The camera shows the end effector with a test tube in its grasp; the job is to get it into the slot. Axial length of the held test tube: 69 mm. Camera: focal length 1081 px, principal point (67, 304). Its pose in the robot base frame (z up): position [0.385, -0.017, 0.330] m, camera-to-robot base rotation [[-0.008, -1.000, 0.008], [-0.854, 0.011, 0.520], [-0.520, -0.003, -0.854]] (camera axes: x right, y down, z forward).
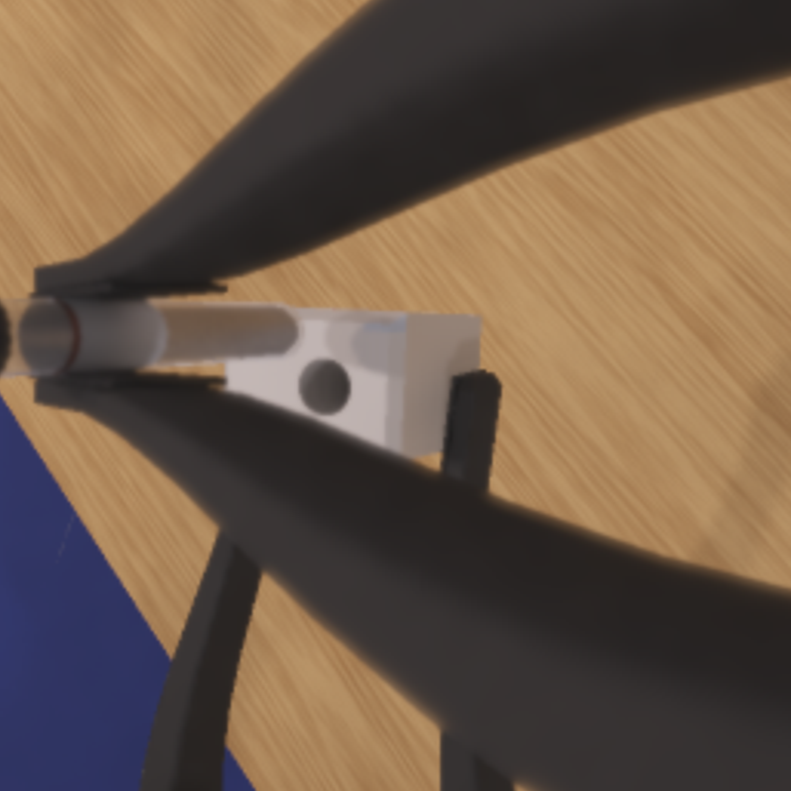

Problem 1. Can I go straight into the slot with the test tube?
No. Move the test tube 9 mm toward the bottom of the picture. Then slide it straight in.

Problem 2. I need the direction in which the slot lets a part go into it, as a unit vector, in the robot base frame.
[-0.02, -0.16, -0.99]

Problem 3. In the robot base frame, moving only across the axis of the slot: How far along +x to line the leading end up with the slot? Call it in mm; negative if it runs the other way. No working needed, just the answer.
-9

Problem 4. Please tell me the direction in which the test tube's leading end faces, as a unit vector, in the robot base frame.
[-0.01, -0.17, -0.98]

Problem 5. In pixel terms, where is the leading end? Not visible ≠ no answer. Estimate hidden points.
(281, 331)

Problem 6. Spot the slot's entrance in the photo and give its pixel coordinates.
(324, 386)

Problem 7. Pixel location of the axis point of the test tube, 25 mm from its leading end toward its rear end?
(182, 333)

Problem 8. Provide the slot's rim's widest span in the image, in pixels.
58 px

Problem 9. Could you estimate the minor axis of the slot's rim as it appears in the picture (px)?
52 px

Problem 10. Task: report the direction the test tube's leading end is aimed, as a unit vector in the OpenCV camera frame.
[0.66, 0.01, 0.75]

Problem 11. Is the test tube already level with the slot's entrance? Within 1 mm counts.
no

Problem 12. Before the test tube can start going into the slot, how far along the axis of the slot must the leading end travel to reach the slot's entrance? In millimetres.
12 mm

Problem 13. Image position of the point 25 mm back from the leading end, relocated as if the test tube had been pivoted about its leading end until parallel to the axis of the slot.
(184, 331)
